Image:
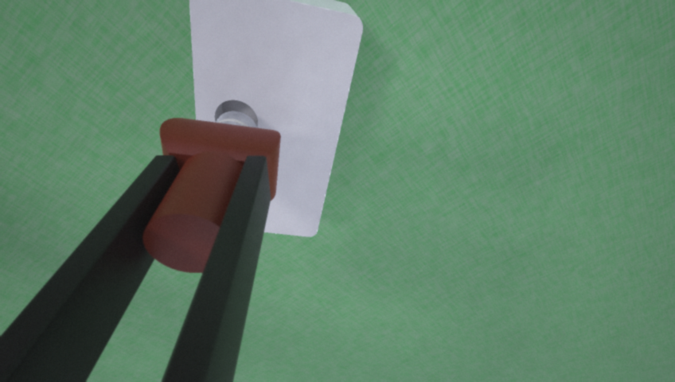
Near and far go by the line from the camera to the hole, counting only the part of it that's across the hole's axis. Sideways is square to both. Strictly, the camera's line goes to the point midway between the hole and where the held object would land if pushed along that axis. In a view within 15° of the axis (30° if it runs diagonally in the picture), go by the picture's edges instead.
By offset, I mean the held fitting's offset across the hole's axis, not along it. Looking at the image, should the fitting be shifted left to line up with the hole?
Yes

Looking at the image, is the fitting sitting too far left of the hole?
No

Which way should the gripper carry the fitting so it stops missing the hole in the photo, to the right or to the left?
It should carry it to the left.
